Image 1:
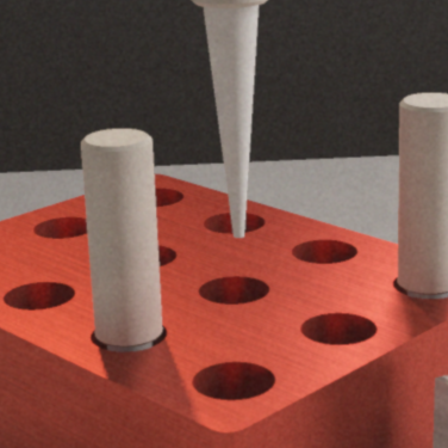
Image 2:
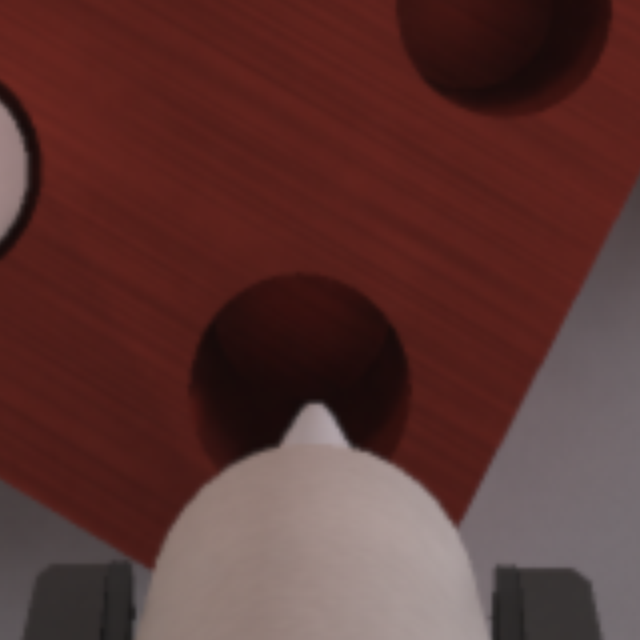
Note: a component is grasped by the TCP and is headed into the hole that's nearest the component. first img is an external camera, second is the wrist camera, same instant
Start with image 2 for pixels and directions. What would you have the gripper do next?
Move the component 3.6 mm toward the bottom of the picture. Then slide it straight in.
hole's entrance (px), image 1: [233, 380]
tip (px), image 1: [238, 236]
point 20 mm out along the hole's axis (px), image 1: [231, 301]
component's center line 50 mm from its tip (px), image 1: [231, 15]
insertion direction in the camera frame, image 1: [0.02, 0.94, 0.34]
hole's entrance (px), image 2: [299, 389]
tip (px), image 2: [315, 420]
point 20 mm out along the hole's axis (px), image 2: [298, 434]
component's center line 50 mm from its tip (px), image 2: [313, 600]
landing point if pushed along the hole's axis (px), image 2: [314, 346]
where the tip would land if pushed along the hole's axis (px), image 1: [243, 373]
